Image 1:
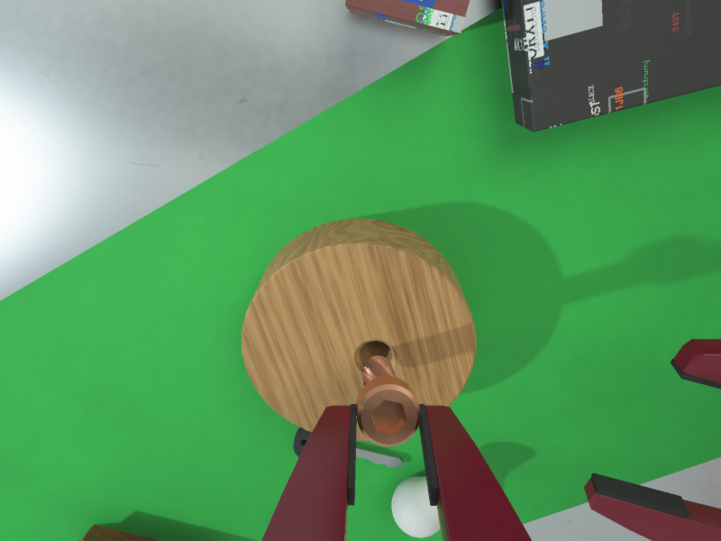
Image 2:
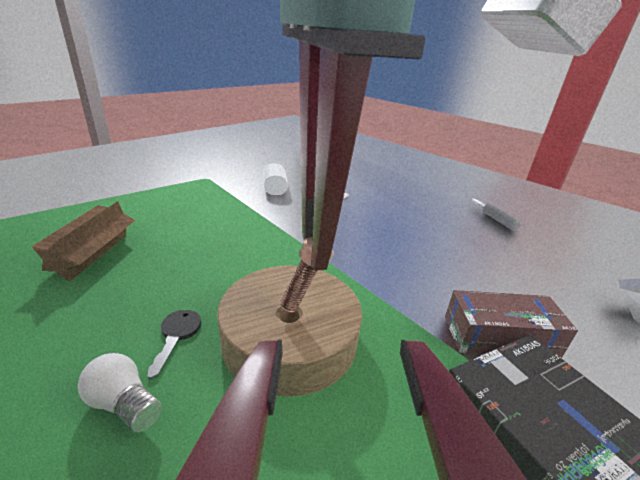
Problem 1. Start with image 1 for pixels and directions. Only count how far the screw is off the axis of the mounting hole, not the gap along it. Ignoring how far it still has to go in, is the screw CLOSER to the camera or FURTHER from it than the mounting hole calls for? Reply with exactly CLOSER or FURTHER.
FURTHER
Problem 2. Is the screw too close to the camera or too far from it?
Too far
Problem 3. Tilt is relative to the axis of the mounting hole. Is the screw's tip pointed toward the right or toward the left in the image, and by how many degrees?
Toward the left, 4°
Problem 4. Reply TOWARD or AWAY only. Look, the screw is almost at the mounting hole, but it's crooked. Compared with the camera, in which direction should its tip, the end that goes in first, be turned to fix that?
TOWARD
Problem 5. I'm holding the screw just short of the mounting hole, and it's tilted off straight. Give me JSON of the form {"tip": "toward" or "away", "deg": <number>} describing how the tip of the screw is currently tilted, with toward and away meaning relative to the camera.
{"tip": "away", "deg": 20}
